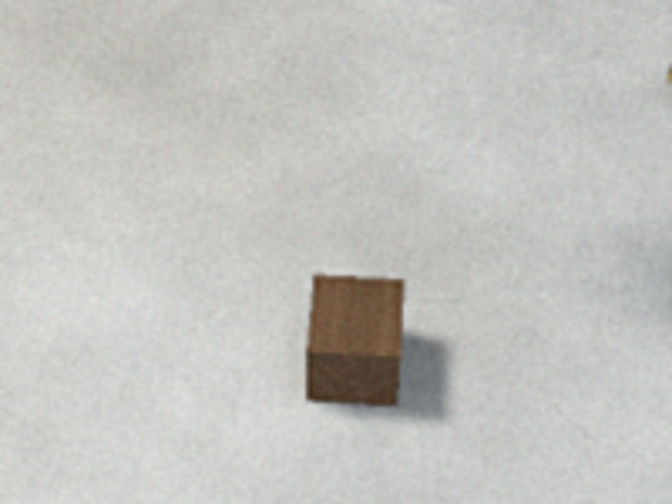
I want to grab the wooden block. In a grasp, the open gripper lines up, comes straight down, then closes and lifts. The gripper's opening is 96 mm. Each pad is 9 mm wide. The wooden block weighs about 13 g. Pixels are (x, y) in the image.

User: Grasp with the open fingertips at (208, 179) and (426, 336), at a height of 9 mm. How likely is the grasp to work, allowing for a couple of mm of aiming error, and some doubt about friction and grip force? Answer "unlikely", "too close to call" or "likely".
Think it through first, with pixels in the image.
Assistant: Way in: clear.
The fingers overlap it by 15 mm from their tips.
They only catch its edge, so the first finger pushes it aside.
Answer: unlikely
